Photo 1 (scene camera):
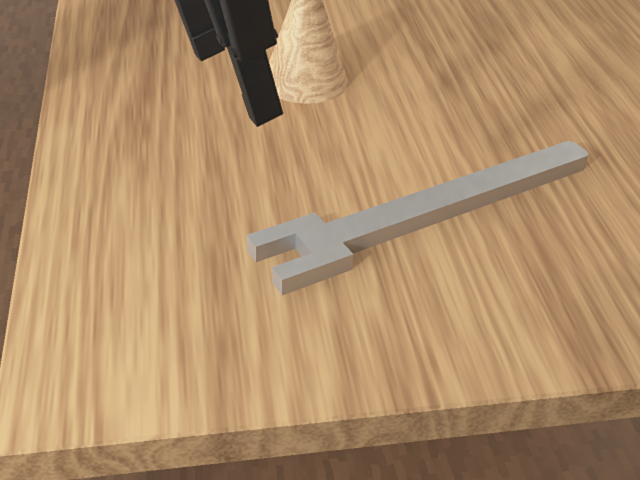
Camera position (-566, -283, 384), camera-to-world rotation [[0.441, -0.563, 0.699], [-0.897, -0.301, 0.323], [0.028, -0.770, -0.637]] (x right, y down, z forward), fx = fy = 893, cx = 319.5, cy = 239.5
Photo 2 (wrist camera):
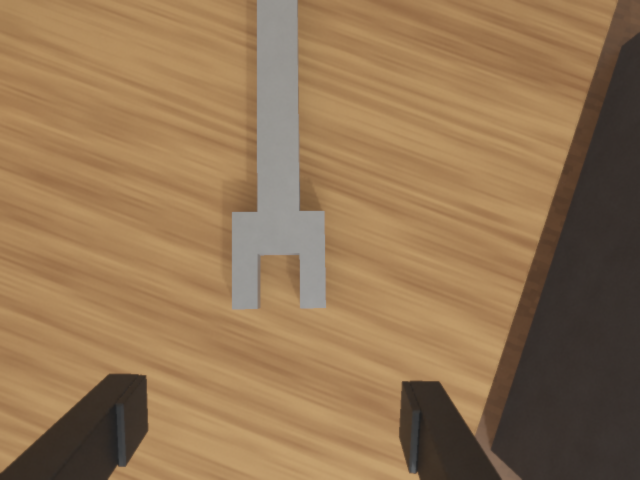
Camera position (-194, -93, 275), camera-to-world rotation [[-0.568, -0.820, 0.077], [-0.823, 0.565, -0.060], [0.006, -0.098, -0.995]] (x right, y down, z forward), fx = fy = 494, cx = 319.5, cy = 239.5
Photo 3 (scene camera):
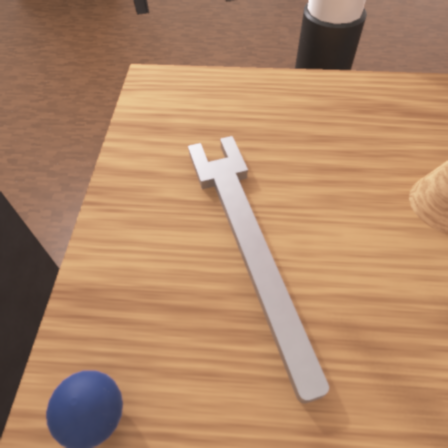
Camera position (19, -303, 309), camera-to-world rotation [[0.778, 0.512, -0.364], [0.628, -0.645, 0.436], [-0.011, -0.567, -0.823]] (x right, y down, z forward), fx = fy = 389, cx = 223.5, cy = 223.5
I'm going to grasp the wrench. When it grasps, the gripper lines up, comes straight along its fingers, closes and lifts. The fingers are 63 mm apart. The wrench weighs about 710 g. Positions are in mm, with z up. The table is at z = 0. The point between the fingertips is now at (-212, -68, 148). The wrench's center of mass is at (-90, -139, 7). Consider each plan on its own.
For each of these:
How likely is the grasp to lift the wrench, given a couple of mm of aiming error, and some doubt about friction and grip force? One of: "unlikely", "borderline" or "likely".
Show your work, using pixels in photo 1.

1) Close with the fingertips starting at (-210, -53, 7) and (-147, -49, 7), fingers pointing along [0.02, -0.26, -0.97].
Open fingertips: (224, 272) and (267, 216)
Their height above the table: 7 mm
Way in: clear.
The fingers overlap it by 6 mm from their tips.
They meet a corner or a slope.
That's too steep for friction to hold.
Answer: unlikely

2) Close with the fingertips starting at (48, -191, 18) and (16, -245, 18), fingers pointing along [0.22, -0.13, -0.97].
Open fingertips: (549, 121) and (610, 161)
Their height above the table: 18 mm
Way in: clear.
Between the pads: nothing. They close 3 mm short of it.
Answer: unlikely
